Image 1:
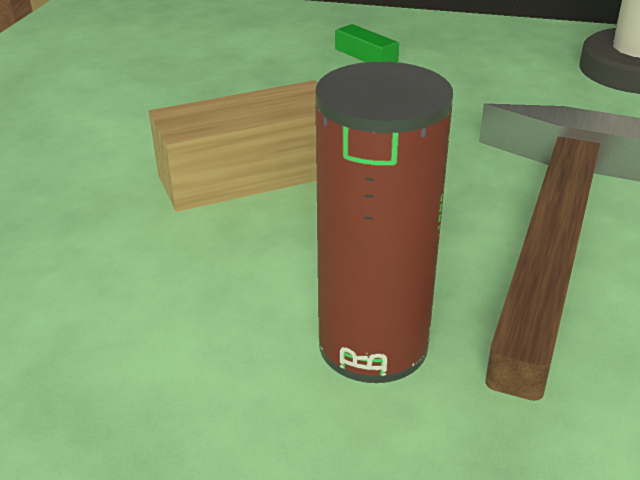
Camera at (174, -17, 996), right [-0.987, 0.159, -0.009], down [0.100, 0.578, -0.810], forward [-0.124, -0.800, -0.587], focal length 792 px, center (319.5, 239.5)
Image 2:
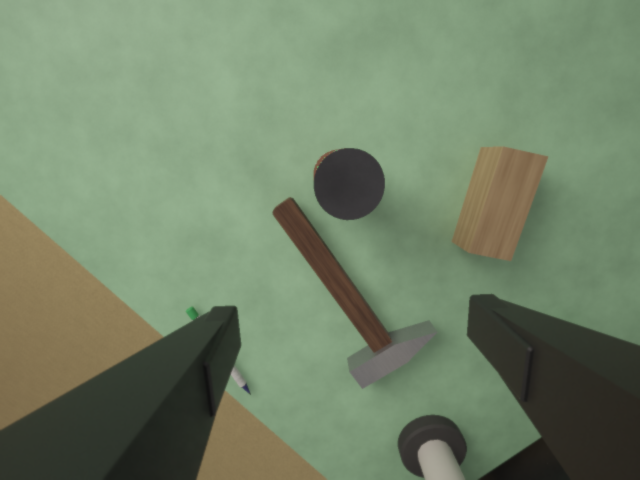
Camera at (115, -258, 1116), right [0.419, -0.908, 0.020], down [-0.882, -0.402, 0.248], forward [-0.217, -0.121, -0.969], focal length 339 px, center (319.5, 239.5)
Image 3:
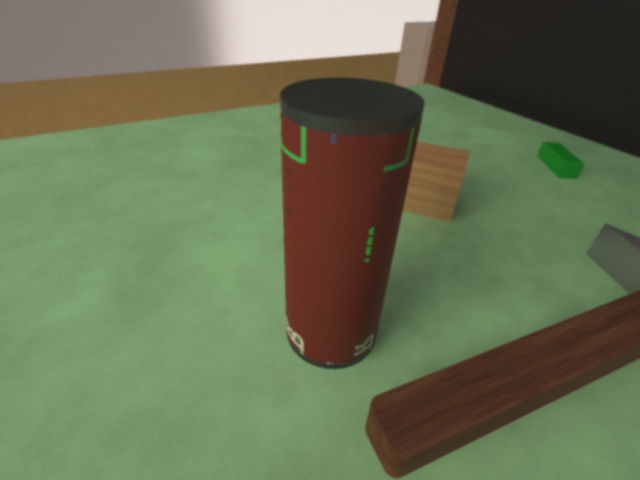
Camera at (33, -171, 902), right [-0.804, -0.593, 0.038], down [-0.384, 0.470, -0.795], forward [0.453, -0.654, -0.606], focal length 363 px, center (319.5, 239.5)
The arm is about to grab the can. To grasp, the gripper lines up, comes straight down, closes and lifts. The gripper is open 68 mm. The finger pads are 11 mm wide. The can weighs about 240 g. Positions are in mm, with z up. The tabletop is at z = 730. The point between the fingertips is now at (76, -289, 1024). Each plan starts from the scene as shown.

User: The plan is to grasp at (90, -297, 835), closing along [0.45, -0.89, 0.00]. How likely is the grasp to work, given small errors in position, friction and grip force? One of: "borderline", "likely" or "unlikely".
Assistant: likely

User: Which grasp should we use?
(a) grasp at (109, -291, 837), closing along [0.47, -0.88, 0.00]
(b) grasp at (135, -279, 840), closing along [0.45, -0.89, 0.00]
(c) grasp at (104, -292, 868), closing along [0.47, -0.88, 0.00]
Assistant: (a)

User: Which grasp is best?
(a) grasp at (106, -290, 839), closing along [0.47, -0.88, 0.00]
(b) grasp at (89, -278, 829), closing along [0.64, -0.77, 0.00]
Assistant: (a)

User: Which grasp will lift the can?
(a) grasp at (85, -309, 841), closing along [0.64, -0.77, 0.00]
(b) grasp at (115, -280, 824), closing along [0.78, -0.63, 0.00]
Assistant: (b)

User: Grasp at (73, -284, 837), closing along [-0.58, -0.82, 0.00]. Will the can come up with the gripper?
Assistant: No

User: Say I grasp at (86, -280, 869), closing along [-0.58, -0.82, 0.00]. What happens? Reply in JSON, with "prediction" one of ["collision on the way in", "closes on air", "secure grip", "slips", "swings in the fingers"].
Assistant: {"prediction": "closes on air"}

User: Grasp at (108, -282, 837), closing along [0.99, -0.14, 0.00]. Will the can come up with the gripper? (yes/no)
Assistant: yes

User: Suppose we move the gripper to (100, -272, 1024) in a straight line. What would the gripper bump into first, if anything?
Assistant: Nothing

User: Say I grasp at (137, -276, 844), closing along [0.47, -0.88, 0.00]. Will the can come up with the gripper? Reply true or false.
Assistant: false

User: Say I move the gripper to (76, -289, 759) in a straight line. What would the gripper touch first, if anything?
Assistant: The can
